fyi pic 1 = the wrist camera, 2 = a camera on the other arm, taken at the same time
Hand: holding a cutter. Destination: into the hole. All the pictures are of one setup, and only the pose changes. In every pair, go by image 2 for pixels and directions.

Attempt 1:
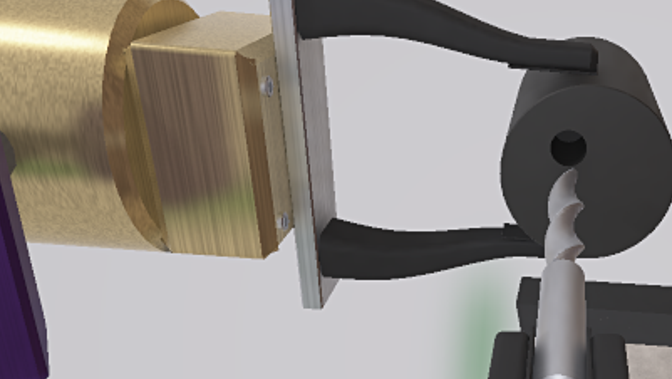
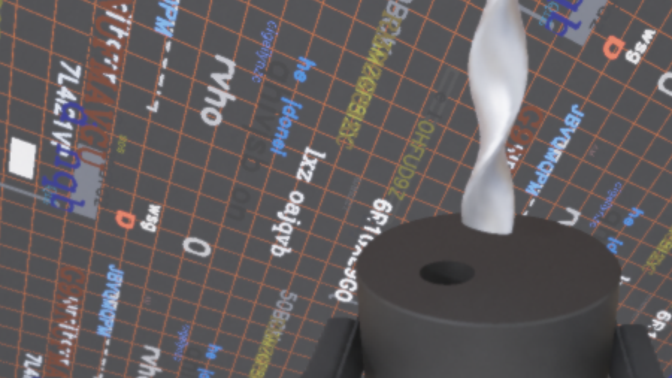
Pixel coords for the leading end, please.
(486, 226)

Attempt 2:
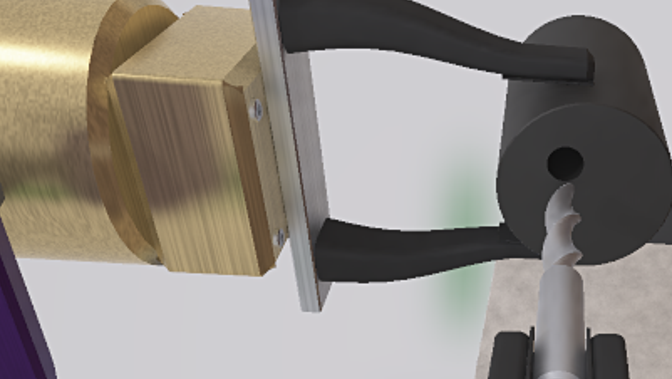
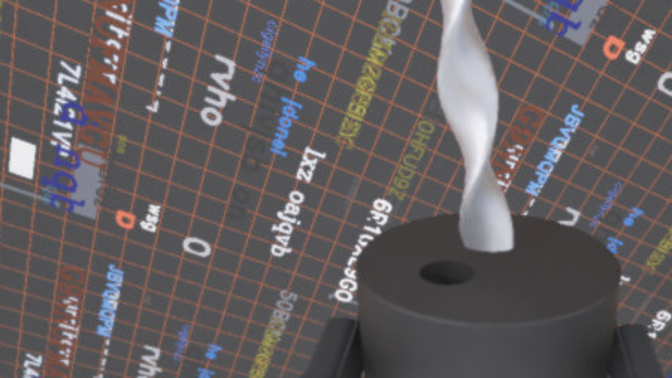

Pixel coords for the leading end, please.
(488, 245)
